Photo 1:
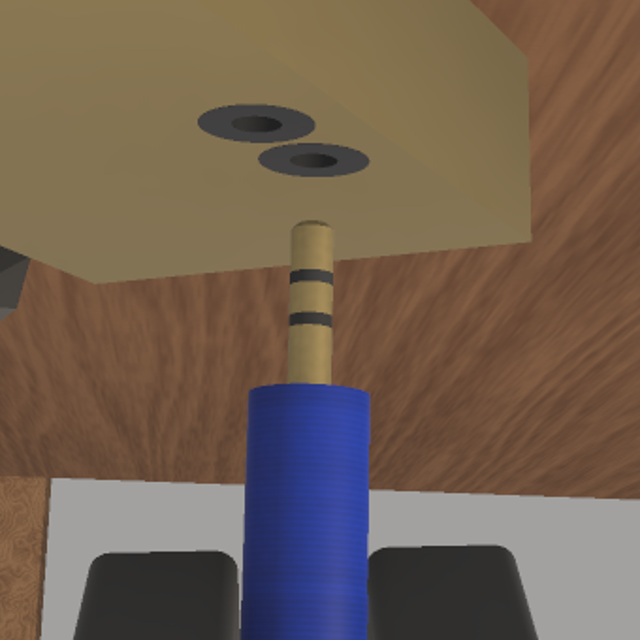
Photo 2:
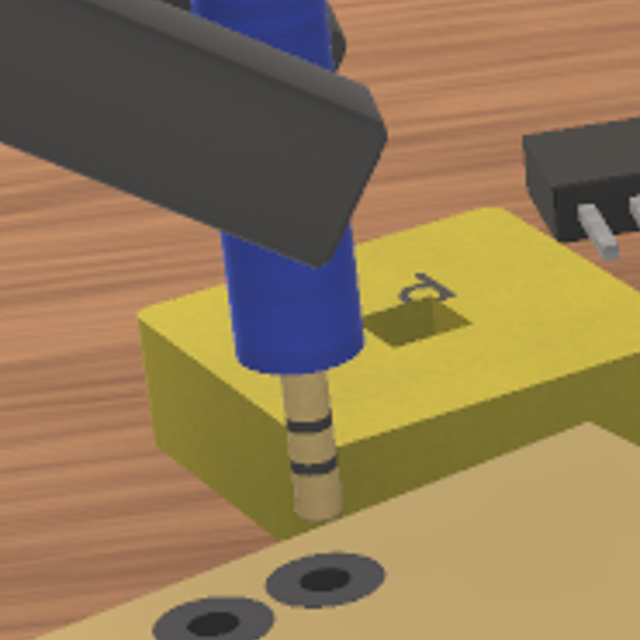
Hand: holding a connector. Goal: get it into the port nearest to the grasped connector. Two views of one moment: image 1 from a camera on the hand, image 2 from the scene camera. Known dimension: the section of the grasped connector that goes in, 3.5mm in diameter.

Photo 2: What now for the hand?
It's lined up and straight, so slide it straight in.

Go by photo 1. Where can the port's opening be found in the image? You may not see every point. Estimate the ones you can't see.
(313, 160)

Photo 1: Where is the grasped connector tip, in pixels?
(312, 224)

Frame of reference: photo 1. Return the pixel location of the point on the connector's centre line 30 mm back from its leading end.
(304, 602)

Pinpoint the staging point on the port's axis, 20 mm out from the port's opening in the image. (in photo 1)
(308, 401)

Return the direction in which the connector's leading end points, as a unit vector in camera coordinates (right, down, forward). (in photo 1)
[0.03, -0.95, 0.32]

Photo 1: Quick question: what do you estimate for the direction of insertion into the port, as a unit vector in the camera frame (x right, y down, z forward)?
[0.03, -0.95, 0.32]

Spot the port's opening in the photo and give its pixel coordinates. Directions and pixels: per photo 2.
(325, 580)

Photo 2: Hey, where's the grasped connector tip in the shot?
(320, 516)

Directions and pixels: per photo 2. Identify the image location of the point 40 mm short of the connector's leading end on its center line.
(260, 20)

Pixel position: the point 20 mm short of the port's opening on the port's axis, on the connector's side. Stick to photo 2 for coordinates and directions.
(296, 341)

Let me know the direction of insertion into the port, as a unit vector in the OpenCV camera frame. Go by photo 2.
[0.08, 0.89, 0.46]

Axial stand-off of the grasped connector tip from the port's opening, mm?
5 mm

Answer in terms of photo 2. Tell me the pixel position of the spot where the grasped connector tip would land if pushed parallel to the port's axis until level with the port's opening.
(328, 579)

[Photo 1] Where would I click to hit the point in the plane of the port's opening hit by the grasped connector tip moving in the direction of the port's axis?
(314, 161)
